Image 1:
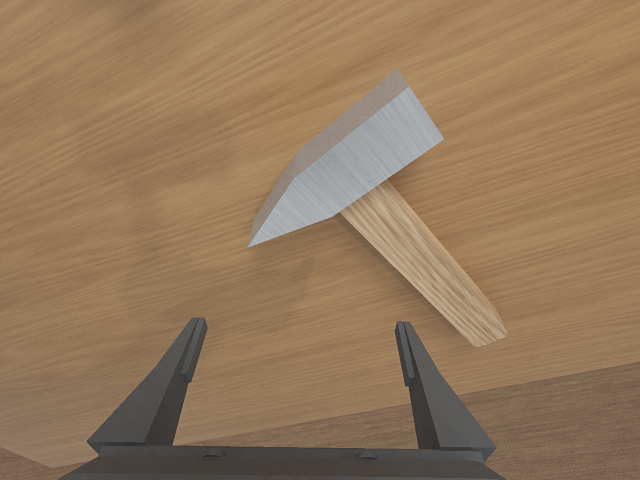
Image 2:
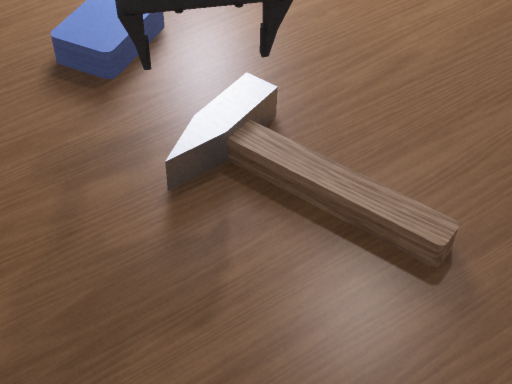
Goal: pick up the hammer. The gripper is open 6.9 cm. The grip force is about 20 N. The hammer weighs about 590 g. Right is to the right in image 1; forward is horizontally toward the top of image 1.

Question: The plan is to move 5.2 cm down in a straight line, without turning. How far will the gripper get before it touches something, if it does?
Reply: All the way
